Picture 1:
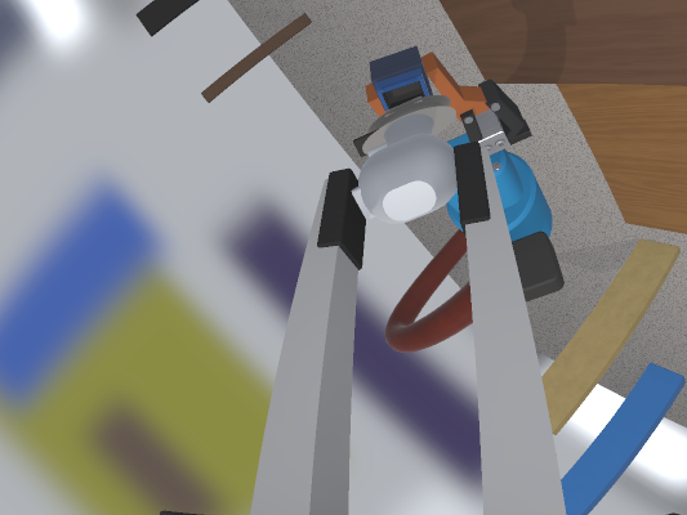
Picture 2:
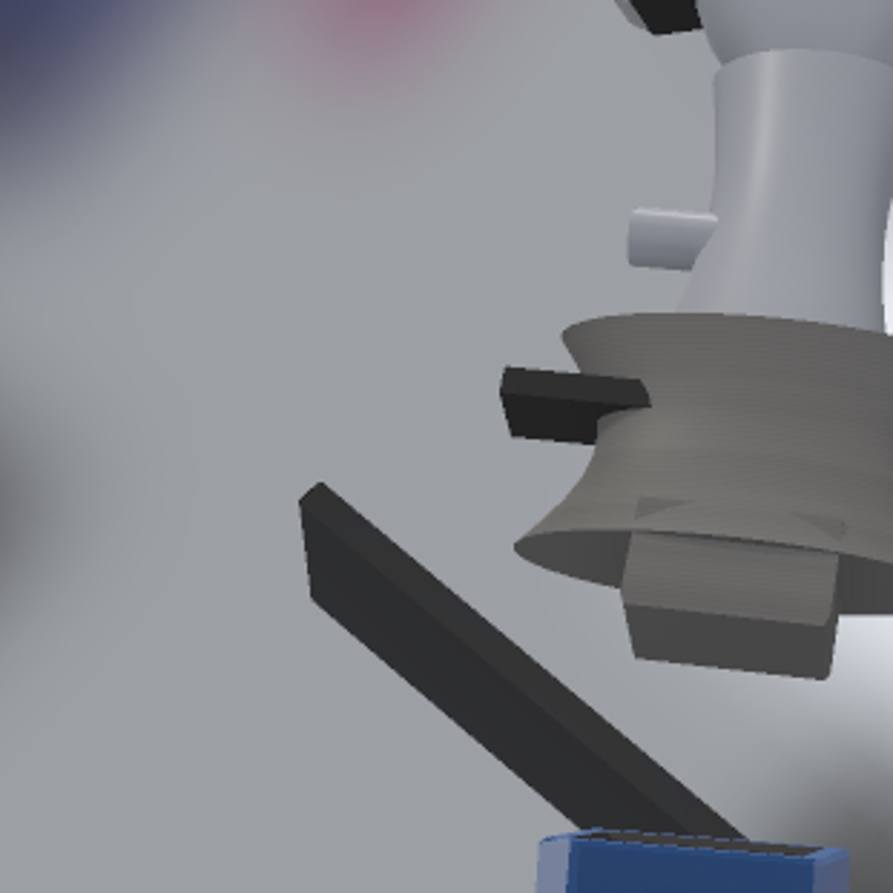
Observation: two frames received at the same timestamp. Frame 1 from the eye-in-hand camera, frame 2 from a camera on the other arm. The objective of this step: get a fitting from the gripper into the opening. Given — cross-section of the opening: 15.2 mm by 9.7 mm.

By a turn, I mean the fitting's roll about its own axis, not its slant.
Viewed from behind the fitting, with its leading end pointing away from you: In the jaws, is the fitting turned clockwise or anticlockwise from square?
anticlockwise
